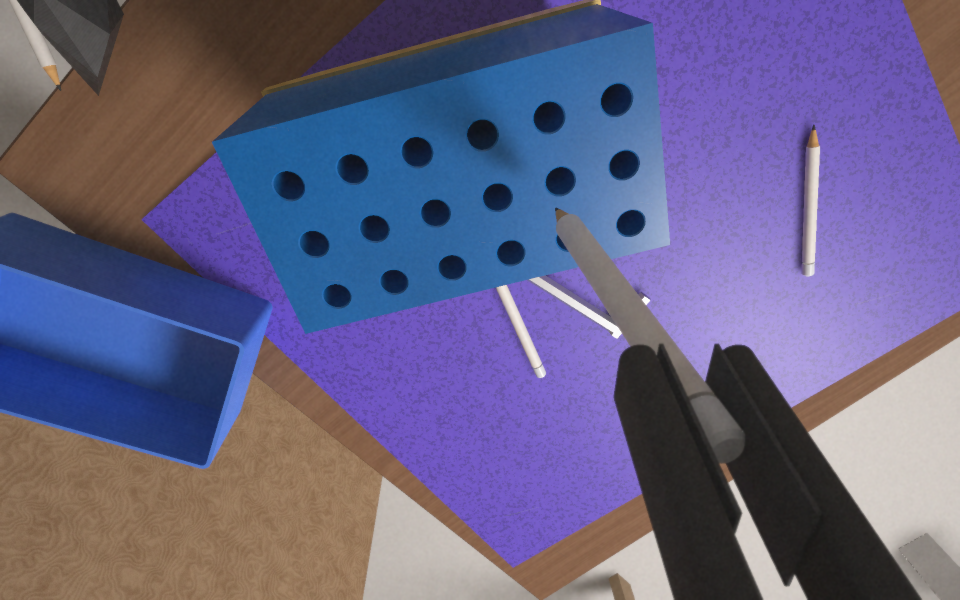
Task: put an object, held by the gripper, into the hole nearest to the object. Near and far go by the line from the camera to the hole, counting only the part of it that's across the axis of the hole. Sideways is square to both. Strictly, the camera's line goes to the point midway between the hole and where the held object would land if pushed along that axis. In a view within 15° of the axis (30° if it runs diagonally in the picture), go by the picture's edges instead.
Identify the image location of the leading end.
(556, 208)
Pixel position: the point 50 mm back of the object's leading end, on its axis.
(617, 295)
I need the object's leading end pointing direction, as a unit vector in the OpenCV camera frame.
[-0.16, -0.51, 0.84]
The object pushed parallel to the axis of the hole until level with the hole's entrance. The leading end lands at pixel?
(549, 194)
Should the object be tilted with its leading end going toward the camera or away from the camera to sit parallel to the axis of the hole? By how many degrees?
Away, 3°
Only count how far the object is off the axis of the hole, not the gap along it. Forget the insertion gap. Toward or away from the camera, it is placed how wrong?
Too far away from the camera
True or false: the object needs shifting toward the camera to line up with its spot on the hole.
True
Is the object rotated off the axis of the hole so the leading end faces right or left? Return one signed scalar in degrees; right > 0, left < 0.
-4
